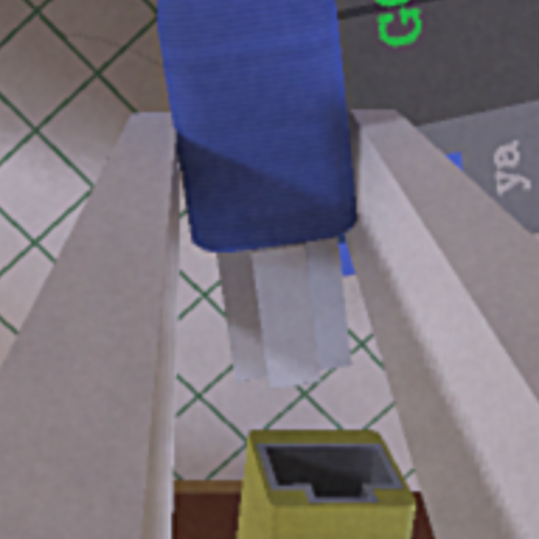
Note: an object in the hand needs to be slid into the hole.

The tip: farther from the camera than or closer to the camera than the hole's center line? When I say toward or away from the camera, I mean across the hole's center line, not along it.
Farther
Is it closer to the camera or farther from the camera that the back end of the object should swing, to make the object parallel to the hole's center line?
Farther
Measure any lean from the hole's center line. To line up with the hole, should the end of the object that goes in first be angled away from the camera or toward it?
toward
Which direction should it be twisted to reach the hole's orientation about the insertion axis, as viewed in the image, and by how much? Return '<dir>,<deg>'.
counterclockwise,7
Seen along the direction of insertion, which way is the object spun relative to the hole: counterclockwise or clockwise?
It's spun clockwise.
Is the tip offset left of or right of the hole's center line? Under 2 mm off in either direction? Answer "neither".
Left
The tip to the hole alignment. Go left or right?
Right
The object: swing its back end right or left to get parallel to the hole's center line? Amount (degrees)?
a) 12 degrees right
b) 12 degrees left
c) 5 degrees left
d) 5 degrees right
a
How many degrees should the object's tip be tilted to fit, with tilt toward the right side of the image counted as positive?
-12°
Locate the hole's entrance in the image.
[328, 465]
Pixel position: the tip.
[291, 358]
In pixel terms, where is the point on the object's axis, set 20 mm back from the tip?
[267, 175]
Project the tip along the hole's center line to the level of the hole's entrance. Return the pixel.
[281, 445]
